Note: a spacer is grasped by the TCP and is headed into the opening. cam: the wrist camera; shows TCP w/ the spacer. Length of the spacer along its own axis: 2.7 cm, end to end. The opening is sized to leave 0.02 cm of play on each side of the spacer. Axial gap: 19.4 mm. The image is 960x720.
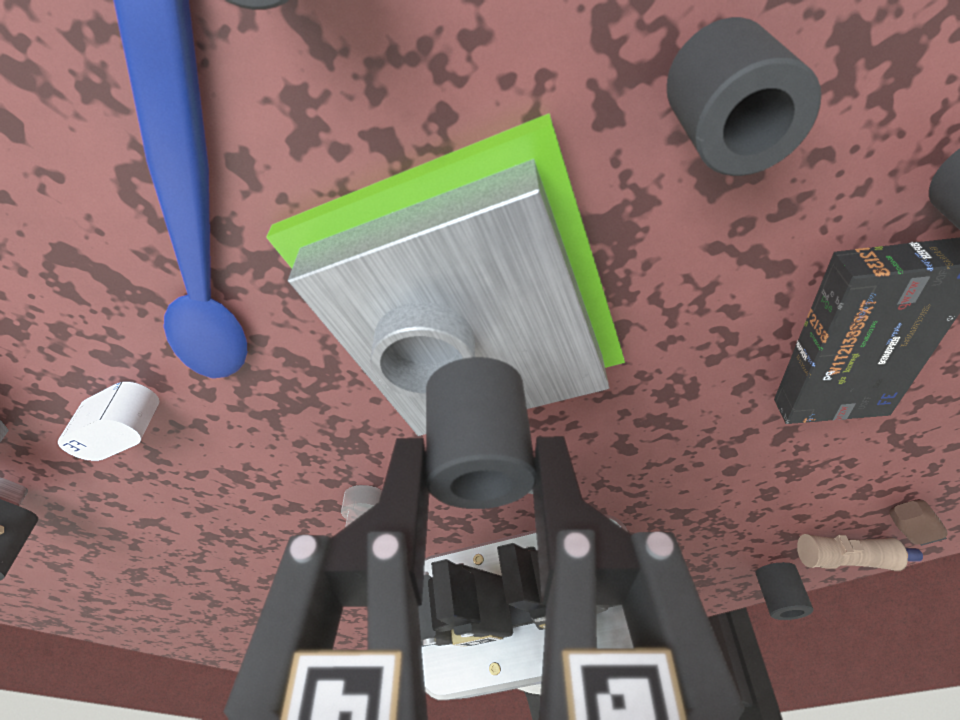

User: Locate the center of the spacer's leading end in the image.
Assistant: (474,388)

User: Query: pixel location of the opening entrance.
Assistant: (422,366)

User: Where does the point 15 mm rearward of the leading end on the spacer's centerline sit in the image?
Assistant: (478,439)

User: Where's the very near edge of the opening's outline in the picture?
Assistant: (422,336)

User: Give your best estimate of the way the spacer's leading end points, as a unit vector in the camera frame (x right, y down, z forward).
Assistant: [-0.06, -0.76, 0.64]

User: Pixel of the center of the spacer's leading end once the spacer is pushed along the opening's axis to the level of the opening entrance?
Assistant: (474,335)

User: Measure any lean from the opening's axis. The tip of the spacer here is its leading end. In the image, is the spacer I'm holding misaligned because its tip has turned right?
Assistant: No

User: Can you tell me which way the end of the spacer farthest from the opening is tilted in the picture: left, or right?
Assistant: Right

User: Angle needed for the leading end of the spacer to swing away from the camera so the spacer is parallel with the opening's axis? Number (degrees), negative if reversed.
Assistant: 3

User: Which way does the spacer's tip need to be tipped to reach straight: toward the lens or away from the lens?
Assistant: Away from the lens, by 3°.

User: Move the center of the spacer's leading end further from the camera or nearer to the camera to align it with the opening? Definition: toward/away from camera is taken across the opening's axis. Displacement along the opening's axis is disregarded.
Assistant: Further
